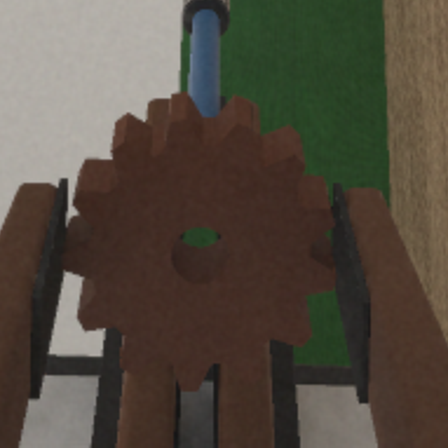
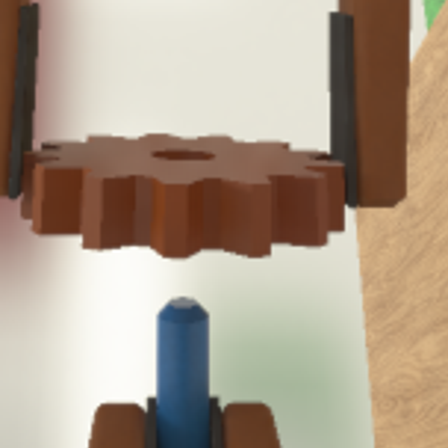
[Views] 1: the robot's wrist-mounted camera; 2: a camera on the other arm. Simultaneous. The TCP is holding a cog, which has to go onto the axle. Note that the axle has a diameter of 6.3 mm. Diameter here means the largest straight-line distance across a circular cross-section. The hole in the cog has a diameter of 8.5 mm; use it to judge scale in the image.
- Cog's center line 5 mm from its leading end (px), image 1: (200, 244)
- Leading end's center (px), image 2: (182, 218)
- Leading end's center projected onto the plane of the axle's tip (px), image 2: (182, 291)
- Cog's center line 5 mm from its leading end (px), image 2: (183, 175)
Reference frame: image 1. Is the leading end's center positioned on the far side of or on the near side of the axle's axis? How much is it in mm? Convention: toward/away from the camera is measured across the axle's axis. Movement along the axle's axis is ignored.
Near side, 3.9 mm
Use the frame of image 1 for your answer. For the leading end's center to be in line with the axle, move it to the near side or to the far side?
Far side
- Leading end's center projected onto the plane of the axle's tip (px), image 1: (201, 182)
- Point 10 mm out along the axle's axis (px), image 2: (182, 211)
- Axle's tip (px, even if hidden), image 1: (200, 205)
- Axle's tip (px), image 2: (182, 302)
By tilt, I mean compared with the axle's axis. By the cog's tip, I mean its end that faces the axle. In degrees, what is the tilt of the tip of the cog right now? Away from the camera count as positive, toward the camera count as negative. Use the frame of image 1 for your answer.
+2.1°
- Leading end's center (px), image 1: (200, 220)
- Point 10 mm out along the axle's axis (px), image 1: (199, 253)
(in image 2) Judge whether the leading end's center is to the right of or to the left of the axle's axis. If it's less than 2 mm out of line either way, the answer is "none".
none
